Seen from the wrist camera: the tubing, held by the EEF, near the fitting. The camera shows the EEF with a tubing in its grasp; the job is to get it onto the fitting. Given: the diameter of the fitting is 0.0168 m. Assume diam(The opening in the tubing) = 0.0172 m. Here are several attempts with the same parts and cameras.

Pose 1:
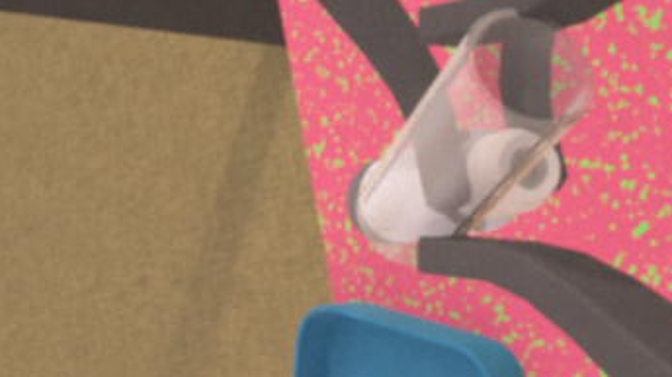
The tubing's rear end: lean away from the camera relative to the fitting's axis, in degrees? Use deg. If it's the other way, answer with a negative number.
5

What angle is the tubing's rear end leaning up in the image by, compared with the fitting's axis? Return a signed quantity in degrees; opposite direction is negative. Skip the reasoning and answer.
20

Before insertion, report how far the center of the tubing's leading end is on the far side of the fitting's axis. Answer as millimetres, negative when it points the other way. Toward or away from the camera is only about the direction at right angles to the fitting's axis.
-28

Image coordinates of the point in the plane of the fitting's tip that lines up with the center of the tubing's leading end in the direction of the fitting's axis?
(401, 217)

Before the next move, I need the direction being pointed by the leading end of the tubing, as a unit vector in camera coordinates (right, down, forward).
[-0.26, 0.45, 0.85]

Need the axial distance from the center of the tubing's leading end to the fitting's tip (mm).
4 mm

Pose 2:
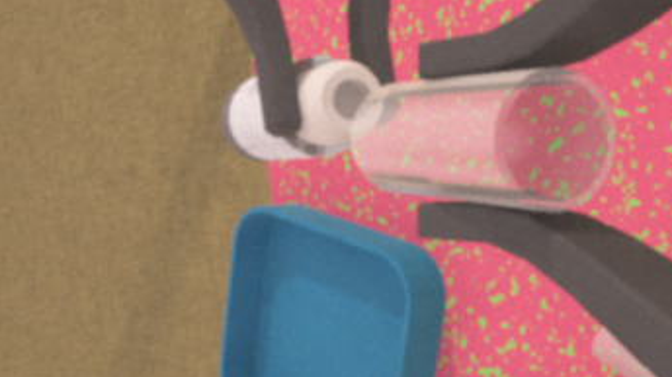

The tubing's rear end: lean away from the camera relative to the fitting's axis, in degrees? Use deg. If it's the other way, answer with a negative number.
4

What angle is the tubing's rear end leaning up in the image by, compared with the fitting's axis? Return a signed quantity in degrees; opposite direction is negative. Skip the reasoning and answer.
-3

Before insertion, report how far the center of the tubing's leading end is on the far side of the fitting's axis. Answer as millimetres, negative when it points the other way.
1

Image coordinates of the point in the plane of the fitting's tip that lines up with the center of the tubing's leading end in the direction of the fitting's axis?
(362, 141)

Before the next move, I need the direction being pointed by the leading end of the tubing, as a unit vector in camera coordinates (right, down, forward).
[-0.35, -0.04, 0.93]

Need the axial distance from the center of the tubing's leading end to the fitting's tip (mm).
21 mm

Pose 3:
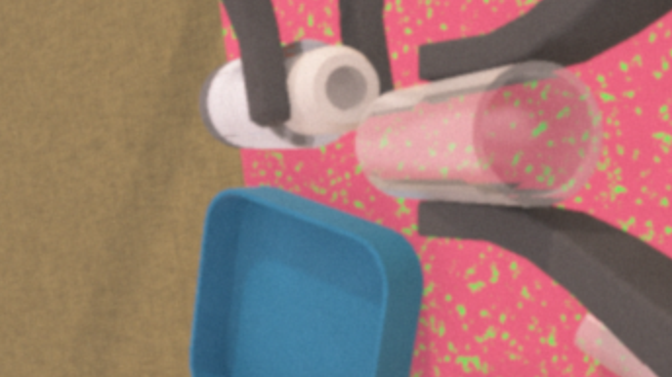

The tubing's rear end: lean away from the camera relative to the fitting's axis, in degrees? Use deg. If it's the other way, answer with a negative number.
-2

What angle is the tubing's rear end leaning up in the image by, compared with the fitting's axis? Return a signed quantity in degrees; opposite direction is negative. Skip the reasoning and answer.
2

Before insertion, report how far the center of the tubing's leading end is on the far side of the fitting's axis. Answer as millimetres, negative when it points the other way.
8

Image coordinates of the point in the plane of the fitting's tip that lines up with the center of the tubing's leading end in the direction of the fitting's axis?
(392, 143)

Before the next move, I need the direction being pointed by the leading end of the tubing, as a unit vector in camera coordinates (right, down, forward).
[-0.28, -0.01, 0.96]

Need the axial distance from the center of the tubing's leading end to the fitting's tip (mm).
7 mm

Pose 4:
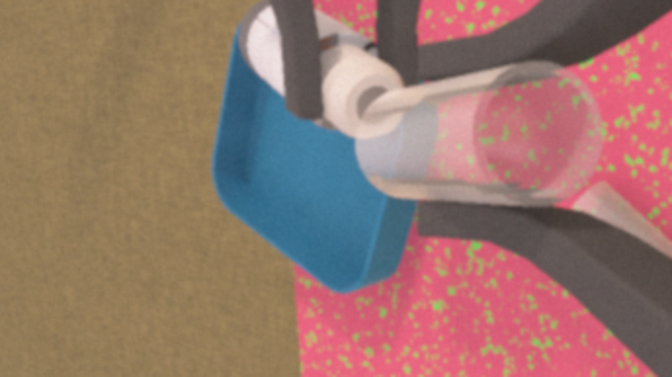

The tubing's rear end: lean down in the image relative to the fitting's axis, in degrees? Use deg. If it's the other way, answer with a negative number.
-17

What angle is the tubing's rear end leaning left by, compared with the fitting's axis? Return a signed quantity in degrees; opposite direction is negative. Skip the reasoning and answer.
-1

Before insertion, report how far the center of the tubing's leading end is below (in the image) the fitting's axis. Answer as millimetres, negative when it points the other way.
1

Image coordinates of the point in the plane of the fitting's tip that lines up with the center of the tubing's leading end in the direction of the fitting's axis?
(363, 111)

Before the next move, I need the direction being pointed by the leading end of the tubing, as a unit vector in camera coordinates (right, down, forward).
[-0.28, -0.01, 0.96]

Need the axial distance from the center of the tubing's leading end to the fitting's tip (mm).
24 mm

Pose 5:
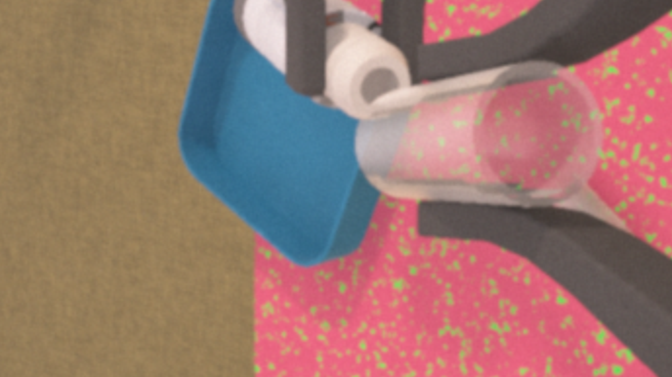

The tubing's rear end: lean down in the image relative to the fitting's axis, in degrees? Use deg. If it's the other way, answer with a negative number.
-20

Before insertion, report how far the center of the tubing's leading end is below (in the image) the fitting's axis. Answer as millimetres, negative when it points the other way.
4

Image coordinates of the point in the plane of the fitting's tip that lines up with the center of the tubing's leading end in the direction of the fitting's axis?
(362, 106)

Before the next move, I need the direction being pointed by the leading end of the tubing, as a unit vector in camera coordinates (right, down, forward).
[-0.28, -0.01, 0.96]

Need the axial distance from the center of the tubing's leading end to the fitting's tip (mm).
23 mm

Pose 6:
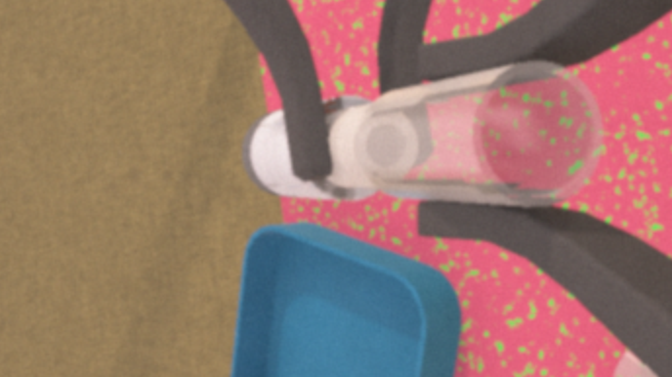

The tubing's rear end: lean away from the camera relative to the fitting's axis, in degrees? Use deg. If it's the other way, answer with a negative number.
0

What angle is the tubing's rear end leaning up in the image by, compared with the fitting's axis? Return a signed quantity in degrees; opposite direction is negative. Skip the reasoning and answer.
0

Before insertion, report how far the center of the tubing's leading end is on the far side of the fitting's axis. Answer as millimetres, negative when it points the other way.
0

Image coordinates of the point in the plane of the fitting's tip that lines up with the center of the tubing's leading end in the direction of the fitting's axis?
(386, 145)

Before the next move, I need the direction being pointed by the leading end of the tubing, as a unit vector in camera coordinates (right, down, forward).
[-0.28, -0.01, 0.96]

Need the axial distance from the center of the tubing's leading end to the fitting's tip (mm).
11 mm

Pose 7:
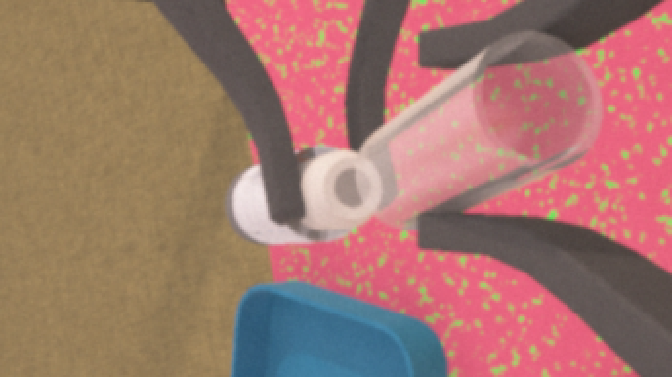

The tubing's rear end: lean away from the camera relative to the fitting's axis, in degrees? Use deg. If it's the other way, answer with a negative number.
2

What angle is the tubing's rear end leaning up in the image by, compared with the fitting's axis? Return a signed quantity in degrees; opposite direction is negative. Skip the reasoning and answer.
8

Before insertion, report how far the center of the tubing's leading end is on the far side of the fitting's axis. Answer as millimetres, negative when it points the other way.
0

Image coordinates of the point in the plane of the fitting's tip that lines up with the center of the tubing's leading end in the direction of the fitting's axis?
(352, 187)

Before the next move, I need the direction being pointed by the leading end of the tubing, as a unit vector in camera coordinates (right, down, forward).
[-0.28, 0.21, 0.94]

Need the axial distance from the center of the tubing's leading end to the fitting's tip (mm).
31 mm
